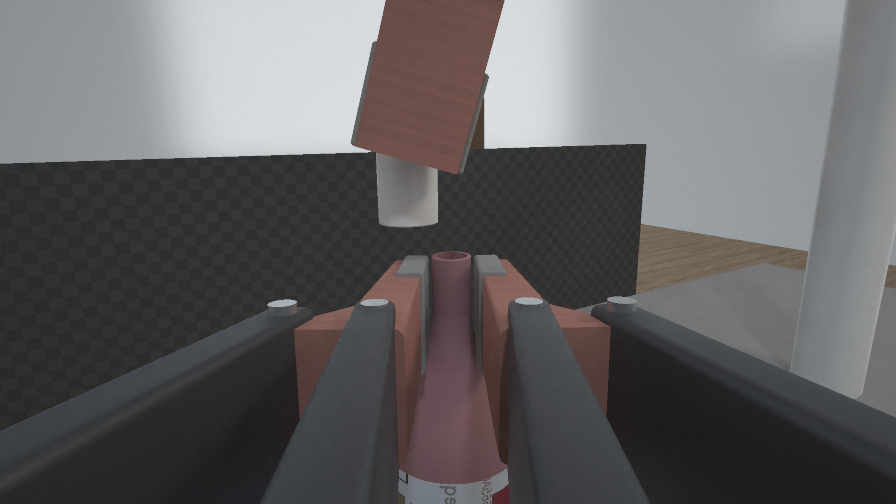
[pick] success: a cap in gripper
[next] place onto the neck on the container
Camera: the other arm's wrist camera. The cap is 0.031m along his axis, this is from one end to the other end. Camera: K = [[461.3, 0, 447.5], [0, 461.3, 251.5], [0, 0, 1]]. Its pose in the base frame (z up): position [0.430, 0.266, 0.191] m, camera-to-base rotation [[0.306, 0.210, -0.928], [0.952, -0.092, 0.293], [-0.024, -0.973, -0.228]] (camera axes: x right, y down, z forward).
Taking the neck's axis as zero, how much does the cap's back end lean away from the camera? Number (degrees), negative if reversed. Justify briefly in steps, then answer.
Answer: If it were straight, the cap would be seen about 81° from end-on
It's seen about 81° from end-on
Its back end leans 81 - 81 = 0°
Final answer: 0
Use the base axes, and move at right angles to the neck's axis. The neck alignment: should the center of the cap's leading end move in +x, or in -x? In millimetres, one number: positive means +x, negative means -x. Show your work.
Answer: Move right ≈ 11.2 mm, along [0.27, 0.96, -0.01]
Move away from the camera ≈ 0.0 mm, along [-0.96, 0.27, 0.00]
x: 11.2 × 0.27 + 0.0 × -0.96 = 3.0 mm
Final answer: +3.0
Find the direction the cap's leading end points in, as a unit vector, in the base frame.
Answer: [0.00, -0.01, -1.00]
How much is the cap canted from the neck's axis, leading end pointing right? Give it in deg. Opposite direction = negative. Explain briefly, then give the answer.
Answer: Leading end at [408, 222]
10 mm back along its center line: [407, 184]
If it were straight, that would be at [407, 184]
The difference has a component of 0.0 px right
At about 3.83 px/mm, that's 0.0 / 3.83 = 0.0 mm
Its back end leans asin(0.0 / 10) = 0° that way
Final answer: 0
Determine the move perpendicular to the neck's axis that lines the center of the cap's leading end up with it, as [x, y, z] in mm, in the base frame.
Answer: [2.9, 10.8, -0.1]
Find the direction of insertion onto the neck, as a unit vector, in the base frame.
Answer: [0.00, -0.01, -1.00]
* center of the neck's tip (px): [451, 255]
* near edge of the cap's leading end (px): [407, 227]
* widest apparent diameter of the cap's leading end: 59 px
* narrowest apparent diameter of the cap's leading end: 10 px
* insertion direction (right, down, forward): [0.01, 0.97, 0.23]
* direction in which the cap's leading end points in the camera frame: [0.01, 0.97, 0.23]
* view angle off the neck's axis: 76 degrees
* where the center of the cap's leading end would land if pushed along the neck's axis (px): [409, 256]
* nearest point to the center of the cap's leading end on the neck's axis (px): [450, 221]
